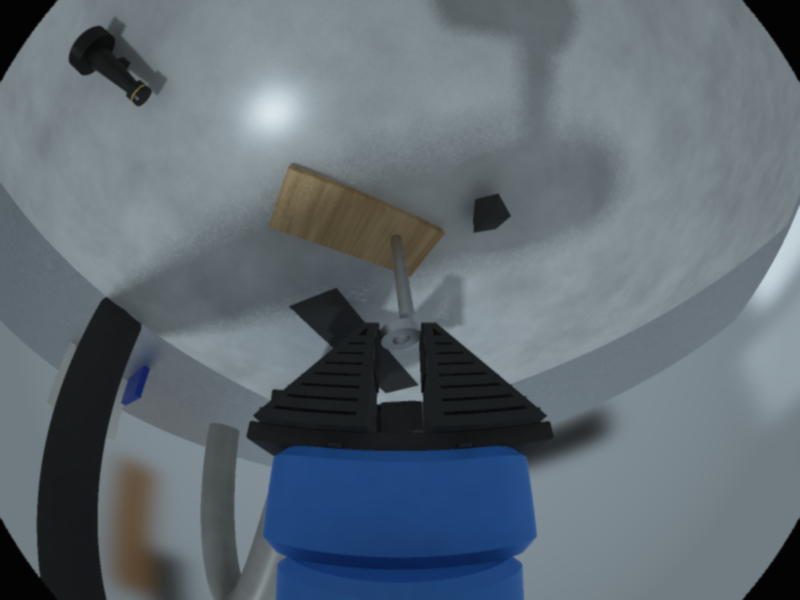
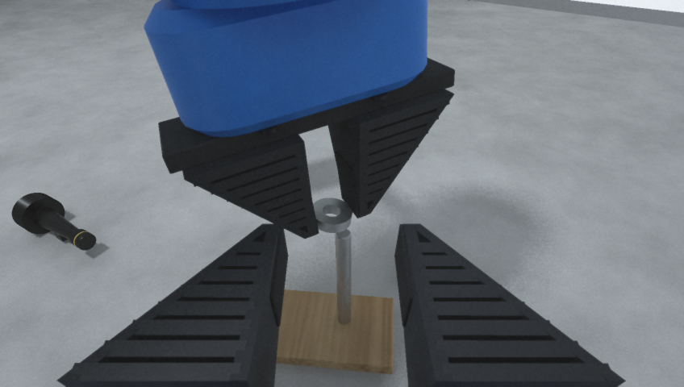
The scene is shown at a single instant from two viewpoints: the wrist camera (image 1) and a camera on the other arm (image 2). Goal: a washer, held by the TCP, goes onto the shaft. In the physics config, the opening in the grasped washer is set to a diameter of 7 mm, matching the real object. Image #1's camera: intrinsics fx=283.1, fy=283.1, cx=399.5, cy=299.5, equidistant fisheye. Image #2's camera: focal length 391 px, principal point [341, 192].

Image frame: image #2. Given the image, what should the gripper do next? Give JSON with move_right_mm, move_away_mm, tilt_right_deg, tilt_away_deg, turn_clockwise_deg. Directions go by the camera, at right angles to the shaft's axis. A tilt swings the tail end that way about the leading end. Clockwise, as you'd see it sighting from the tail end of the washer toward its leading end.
{"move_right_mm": 4.7, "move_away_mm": -0.3, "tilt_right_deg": -7, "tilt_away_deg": 0, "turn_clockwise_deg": 0}
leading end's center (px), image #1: [398, 330]
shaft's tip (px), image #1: [407, 318]
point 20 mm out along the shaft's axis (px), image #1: [413, 360]
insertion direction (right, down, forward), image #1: [-0.10, -0.74, 0.67]
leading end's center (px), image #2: [330, 219]
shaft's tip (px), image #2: [343, 232]
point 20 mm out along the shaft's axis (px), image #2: [342, 192]
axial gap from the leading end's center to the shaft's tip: 6.8 mm
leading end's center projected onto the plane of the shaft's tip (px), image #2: [331, 232]
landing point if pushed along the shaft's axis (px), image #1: [397, 316]
